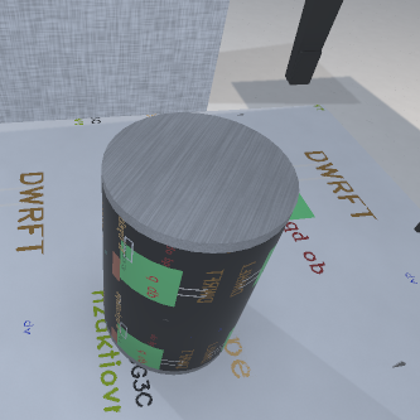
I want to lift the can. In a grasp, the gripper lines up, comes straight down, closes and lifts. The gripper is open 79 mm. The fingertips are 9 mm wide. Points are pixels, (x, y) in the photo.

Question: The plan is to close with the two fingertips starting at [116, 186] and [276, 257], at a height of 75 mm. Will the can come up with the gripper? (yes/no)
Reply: yes
